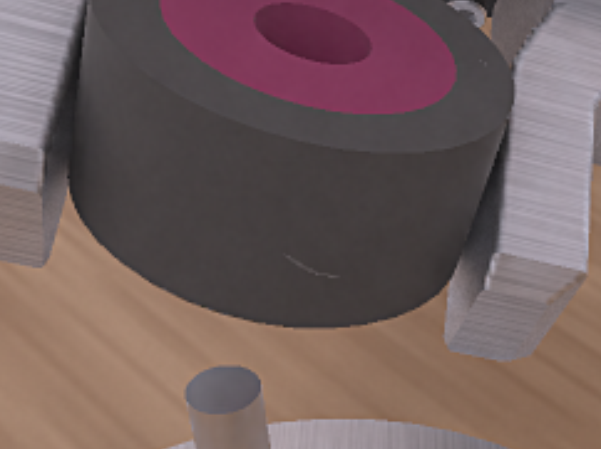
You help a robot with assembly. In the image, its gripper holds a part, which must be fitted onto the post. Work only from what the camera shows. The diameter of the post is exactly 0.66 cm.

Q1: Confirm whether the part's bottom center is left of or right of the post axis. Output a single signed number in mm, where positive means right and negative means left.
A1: 6.2
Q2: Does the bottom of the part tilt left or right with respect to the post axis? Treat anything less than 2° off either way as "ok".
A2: left
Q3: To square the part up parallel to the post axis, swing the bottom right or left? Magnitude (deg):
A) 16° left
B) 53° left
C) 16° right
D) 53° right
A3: C
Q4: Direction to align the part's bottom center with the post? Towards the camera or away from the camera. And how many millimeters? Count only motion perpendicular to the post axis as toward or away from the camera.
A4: towards, 1.9 mm
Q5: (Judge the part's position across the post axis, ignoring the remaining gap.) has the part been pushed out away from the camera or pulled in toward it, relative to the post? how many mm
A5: pushed out away from the camera, 1.9 mm
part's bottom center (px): (272, 209)
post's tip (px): (223, 389)
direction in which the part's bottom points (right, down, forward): [-0.33, 0.74, 0.58]
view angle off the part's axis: 56°
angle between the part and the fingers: 66°
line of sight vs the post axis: 50°
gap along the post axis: 16.7 mm
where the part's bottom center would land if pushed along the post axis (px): (292, 365)
